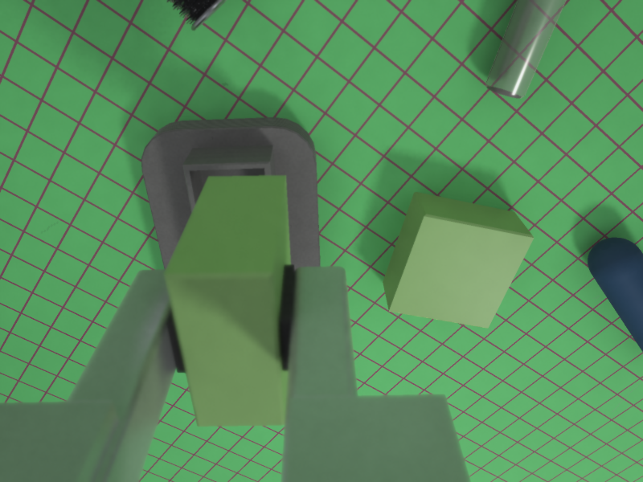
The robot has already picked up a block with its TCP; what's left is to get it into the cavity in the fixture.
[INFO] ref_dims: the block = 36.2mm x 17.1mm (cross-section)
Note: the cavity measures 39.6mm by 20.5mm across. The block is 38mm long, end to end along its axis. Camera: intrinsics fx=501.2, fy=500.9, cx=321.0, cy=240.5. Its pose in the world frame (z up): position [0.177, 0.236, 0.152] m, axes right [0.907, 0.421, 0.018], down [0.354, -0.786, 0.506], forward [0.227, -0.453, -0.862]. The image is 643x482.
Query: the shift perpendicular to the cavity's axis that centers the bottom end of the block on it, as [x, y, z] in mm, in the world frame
[-3.4, -13.2, 0.0]
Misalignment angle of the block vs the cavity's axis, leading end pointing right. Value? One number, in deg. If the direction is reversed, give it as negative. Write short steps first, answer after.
Leading end at (254, 244)
30 mm back along its center line: (237, 327)
If it were straight, that would be at (238, 325)
The difference has a component of 1.3 px left
At about 5.33 px/mm, that's 1.3 / 5.33 = 0.2 mm
Its tail end leans asin(0.2 / 30) = 0° that way
So: 0
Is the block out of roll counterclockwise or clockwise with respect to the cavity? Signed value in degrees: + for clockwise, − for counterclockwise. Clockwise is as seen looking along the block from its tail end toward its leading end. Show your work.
Across its leading end, its midline runs from (221, 244) to (287, 243)
Matched to the cavity, that would run from (221, 245) to (287, 243)
So it's rolled about 1° clockwise
So: 1
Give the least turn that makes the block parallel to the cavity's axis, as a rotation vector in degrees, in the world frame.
[-1, 0, 0]
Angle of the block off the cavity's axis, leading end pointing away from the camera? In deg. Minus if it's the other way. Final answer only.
-1
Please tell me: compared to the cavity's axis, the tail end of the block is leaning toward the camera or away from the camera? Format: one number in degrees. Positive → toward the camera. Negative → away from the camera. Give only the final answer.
-1
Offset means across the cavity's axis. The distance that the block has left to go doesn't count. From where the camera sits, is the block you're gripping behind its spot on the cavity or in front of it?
In front
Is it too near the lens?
Yes
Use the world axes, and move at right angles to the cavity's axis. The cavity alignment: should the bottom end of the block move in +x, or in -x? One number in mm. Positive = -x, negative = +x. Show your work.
Move right ≈ -5.5 mm, along [0.99, 0.16, 0.00]
Move away from the camera ≈ 12.5 mm, along [0.16, -0.99, 0.00]
x: -5.5 × 0.99 + 12.5 × 0.16 = -3.4 mm
So: 3.4
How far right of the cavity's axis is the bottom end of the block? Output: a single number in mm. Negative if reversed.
5.5
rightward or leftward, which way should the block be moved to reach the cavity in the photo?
leftward
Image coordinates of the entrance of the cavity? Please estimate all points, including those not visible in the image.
(235, 232)
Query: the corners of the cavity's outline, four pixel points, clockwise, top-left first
(189, 170), (264, 168), (275, 286), (210, 288)
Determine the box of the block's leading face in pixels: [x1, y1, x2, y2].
[211, 176, 290, 302]
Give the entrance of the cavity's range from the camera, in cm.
14.9 cm
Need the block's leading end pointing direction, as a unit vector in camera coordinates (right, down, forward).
[-0.01, -0.52, 0.85]
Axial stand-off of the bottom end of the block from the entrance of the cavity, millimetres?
24.5 mm
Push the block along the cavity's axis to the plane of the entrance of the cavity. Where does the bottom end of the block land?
(262, 199)
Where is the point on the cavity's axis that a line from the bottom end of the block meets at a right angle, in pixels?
(222, 280)
